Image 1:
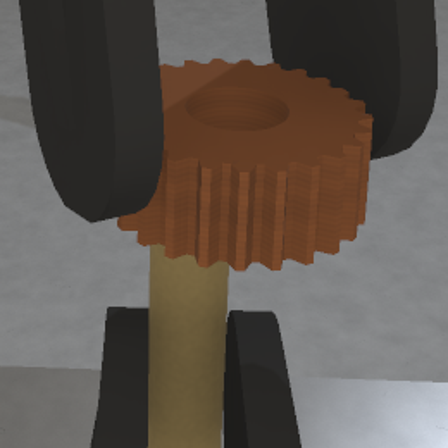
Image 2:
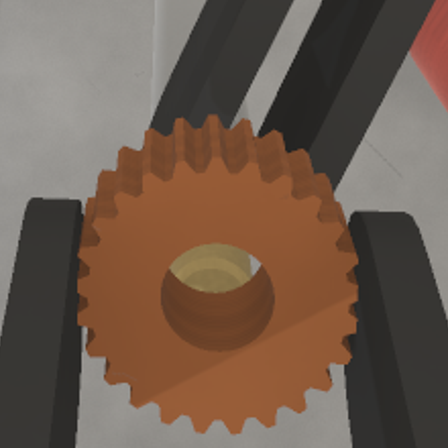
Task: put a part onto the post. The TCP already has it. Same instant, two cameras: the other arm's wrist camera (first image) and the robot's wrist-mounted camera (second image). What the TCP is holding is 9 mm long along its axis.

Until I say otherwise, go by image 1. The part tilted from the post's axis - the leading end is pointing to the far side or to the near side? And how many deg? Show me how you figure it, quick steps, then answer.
Leading end at (233, 196)
10 mm back along its center line: (237, 101)
If it were straight, that would be at (237, 101)
The difference has a component of 0.0 px to the far side
At about 4.33 px/mm, that's 0.0 / 4.33 = 0.0 mm
Its tail end leans asin(0.0 / 10) = 0° that way
Answer: 0°

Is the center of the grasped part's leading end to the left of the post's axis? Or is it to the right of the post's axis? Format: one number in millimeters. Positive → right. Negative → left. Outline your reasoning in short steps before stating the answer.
Leading end at (233, 196), post at (191, 191)
Gap along the axis ≈ 3.7 mm
Pushed straight on, it lands at (231, 229)
Its miss has a component of 41.2 px right
Scale that way ≈ 9.79 px/mm
Offset = 41.2 / 9.79 = 4.2 mm
Answer: +4.2

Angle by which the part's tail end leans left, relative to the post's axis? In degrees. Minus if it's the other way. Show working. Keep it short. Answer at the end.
Leading end at (233, 196)
10 mm back along its center line: (237, 101)
If it were straight, that would be at (237, 101)
The difference has a component of 0.0 px left
At about 10.54 px/mm, that's 0.0 / 10.54 = 0.0 mm
Its tail end leans asin(0.0 / 10) = 0° that way
Answer: 0

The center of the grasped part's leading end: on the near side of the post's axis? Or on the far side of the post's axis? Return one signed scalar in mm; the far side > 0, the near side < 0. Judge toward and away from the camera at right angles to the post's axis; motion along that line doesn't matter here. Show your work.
Image 1: leading end at (233, 196), post at (191, 191)
Image 2: leading end at (213, 243), post at (212, 302)
Let g be the gap along the axis, d the offset away from image 1's camera, and s the offset to the right in image 1
s ≈ 4.2 mm
In image 1 it looks -0.2 mm out along the axis: 0.87 g + 0.49 d - 0.01 s = -0.2
In image 2 it looks 0.5 mm across the axis (right is positive): -0.57 d - 0.82 s = 0.5
Solving: g = 3.7 mm, d = -6.9 mm
Answer: -6.9
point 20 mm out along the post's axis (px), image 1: (197, 12)
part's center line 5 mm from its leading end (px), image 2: (215, 271)
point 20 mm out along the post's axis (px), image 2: (221, 440)
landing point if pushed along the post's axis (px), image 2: (211, 224)

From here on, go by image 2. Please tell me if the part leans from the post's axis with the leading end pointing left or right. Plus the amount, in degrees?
0°

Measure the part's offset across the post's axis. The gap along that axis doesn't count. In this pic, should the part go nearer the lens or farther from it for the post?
Farther
